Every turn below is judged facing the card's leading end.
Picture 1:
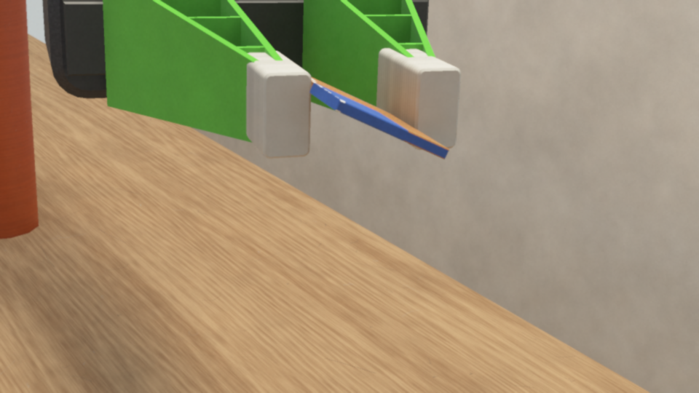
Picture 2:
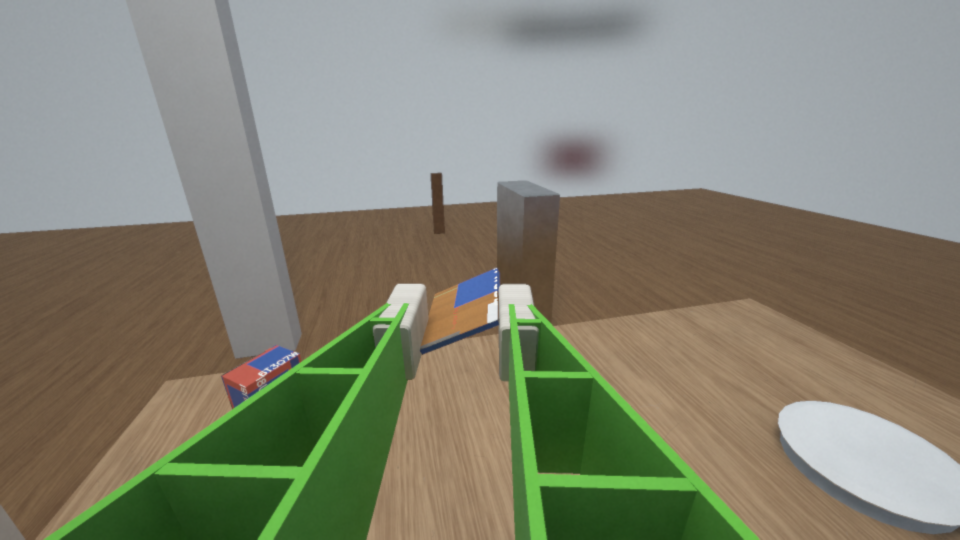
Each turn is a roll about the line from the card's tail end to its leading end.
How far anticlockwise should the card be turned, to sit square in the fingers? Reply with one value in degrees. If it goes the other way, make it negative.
25.3

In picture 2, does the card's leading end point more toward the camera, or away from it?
Away
